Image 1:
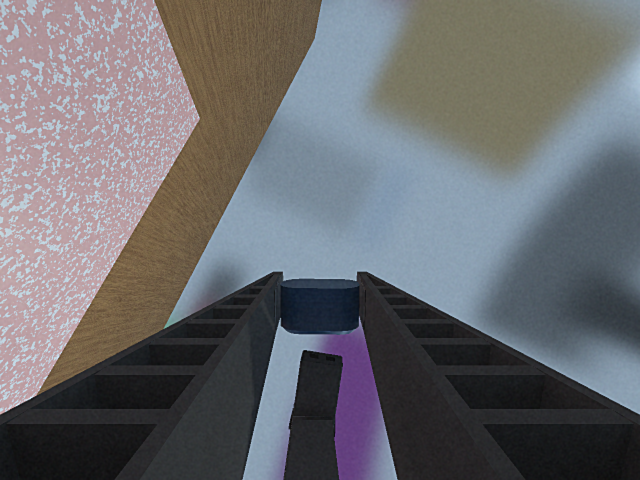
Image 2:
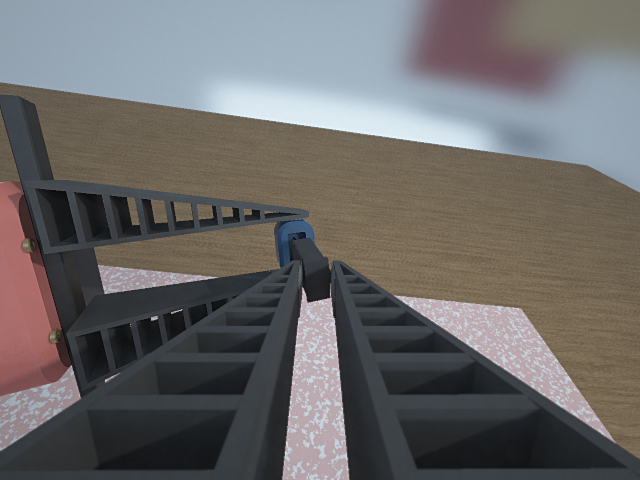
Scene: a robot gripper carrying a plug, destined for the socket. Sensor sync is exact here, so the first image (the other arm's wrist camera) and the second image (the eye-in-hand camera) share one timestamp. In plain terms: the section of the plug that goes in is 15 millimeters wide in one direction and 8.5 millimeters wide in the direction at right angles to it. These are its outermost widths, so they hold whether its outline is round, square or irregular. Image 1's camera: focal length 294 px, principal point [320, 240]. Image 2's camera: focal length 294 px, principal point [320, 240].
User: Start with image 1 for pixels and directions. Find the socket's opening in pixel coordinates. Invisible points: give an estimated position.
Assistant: [322, 327]
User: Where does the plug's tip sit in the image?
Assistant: [322, 357]
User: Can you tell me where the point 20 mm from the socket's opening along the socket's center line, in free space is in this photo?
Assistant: [322, 381]
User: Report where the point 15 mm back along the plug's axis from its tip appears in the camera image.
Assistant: [316, 397]
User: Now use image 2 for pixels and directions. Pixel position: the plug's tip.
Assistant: [302, 254]
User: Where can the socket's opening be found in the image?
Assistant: [298, 248]
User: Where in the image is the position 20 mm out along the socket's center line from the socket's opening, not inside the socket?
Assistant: [307, 259]
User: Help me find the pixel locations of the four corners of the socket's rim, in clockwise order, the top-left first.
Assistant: [287, 233], [305, 231], [308, 261], [290, 264]
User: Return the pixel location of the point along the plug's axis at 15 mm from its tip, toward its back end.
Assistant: [310, 268]
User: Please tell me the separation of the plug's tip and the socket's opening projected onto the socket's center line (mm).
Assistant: 11.1
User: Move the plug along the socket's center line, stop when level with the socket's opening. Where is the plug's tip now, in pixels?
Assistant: [298, 248]
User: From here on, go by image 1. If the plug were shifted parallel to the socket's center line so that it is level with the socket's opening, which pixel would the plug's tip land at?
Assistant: [322, 327]
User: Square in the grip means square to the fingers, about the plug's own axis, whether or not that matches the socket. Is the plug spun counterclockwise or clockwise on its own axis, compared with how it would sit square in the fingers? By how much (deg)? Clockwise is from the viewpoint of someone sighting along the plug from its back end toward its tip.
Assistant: 4 degrees counterclockwise
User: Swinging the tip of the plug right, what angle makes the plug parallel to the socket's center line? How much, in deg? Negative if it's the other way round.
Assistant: -8
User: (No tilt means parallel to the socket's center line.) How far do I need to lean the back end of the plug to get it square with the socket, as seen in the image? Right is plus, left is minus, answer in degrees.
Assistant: 8°
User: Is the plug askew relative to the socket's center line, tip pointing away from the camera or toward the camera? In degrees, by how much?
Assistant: 1 degree toward
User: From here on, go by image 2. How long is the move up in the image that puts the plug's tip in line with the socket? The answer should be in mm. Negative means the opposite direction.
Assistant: 0.1
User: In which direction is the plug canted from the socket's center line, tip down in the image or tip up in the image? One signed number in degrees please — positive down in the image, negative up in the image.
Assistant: -8
